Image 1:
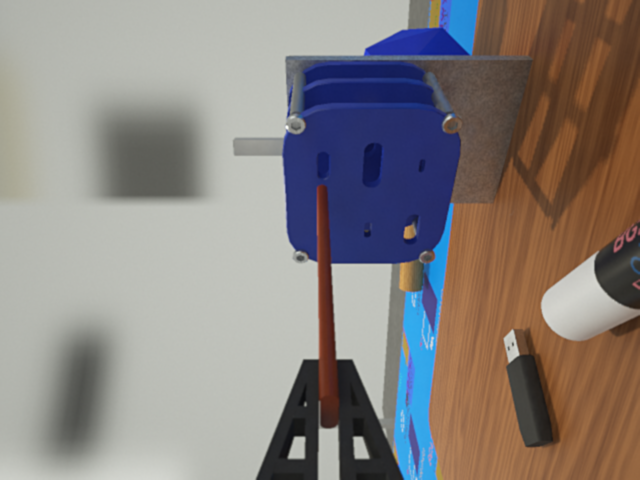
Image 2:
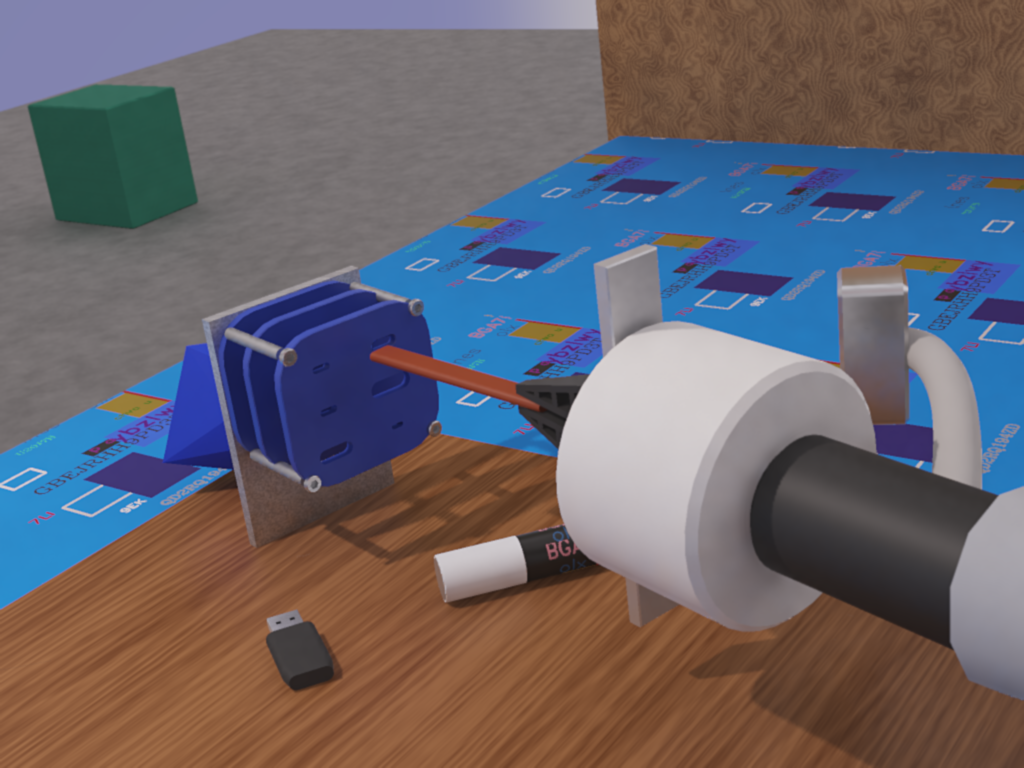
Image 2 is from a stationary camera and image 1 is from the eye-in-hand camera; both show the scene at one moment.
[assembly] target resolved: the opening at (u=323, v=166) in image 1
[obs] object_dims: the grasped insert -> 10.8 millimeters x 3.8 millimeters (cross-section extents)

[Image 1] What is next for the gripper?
Tilt the grasped insert's back end 5.3° to the far side, pivoting on its leading end. Move the grasped insert 1 mm right and 8 mm to the near side. Then slide it straight in.
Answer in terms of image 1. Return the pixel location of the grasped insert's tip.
(322, 198)
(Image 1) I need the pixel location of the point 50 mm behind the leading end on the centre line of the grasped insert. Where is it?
(325, 288)
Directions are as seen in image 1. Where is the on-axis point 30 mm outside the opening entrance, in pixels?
(324, 214)
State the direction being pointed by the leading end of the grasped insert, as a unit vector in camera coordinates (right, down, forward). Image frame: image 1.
[-0.01, -0.54, 0.84]
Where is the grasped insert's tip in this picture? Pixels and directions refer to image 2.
(380, 353)
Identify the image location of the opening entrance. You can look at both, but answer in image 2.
(384, 342)
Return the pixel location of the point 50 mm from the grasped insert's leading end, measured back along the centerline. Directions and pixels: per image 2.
(471, 380)
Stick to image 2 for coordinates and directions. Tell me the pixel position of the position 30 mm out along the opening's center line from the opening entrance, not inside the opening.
(430, 359)
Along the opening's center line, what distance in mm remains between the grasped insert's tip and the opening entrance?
9 mm
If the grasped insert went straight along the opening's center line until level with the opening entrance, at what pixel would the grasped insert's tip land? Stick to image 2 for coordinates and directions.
(367, 348)
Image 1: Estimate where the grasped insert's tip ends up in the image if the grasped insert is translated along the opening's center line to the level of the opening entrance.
(322, 184)
